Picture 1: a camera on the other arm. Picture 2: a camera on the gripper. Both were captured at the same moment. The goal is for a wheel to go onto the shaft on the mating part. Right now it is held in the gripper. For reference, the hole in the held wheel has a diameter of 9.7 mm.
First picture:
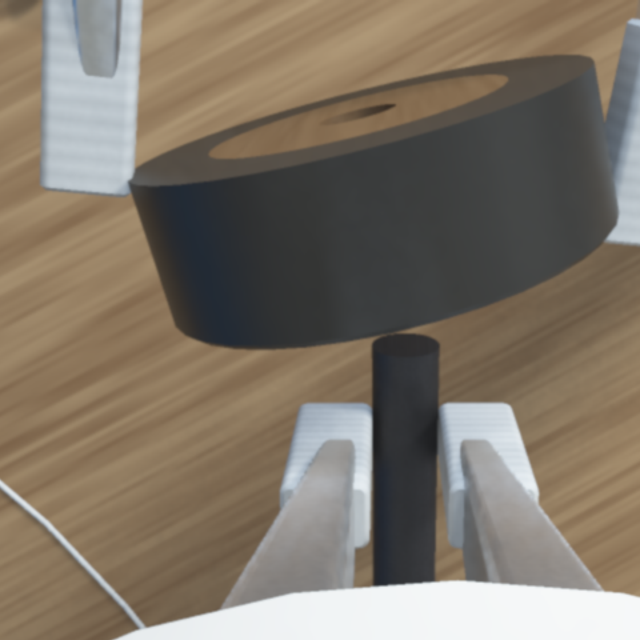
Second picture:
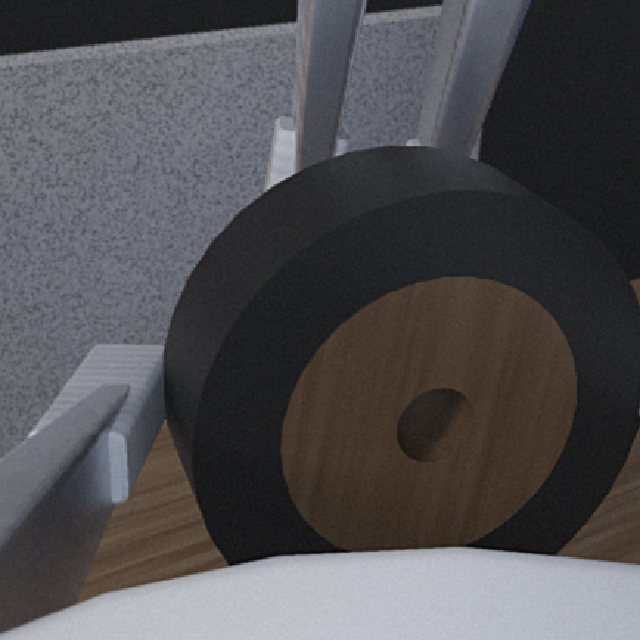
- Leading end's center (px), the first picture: (393, 261)
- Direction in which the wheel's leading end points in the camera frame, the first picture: [0.23, 0.91, 0.34]
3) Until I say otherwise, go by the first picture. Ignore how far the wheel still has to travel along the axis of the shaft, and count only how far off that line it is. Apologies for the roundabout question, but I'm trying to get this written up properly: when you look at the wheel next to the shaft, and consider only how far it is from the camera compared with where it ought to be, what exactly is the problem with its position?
It's too close to the camera
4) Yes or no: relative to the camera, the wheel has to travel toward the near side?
No
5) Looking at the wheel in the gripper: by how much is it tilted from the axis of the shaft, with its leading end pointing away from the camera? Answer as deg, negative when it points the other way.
-1
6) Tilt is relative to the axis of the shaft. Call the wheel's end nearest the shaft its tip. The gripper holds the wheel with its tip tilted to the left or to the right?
The tip is tilted to the right.
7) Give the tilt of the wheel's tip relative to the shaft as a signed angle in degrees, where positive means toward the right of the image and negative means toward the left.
+14°
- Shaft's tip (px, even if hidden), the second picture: (353, 338)
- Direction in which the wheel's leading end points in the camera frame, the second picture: [-0.34, -0.38, 0.86]
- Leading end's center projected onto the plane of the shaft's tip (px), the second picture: (368, 322)
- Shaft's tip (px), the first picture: (405, 344)
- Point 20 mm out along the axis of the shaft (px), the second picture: (369, 397)
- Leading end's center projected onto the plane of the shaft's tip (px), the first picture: (393, 351)
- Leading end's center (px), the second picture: (379, 356)
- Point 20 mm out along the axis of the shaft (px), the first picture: (406, 198)
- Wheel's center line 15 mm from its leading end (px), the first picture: (365, 146)
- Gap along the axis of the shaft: 12.4 mm
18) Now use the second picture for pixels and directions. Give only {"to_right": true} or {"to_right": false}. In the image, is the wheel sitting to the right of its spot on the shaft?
{"to_right": true}
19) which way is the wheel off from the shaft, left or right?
right
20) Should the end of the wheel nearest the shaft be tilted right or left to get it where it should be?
right
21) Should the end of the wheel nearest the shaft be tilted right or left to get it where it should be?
right
